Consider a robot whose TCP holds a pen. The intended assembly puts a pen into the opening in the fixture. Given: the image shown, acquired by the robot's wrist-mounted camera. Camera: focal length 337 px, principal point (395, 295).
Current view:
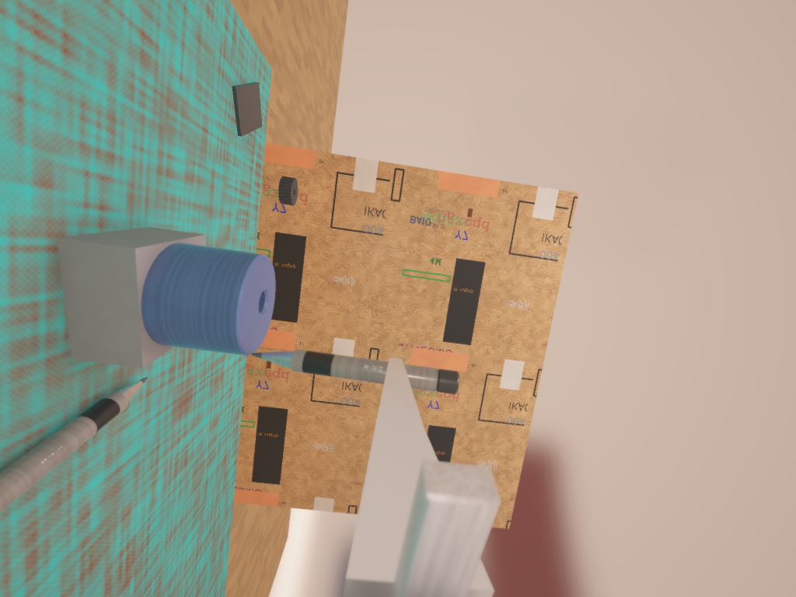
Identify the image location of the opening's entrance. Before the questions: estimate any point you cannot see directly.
(263, 302)
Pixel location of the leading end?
(252, 354)
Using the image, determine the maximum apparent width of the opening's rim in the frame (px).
22
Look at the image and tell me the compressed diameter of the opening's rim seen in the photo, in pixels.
7
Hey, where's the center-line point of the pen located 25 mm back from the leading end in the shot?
(300, 360)
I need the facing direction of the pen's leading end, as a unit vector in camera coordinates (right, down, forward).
[-0.99, -0.12, 0.07]
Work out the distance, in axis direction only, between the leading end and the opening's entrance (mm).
1.3
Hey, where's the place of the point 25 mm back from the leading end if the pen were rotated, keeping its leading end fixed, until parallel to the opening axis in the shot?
(302, 360)
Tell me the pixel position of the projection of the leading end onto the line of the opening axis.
(266, 302)
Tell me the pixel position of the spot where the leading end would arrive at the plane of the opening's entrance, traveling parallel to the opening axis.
(249, 353)
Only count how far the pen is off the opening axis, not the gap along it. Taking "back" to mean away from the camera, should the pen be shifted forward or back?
back
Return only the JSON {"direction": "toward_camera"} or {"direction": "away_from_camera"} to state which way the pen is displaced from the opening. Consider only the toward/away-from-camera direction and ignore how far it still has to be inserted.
{"direction": "toward_camera"}
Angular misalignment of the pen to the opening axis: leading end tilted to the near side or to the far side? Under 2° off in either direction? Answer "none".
far side
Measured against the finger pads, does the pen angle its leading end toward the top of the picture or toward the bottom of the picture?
down
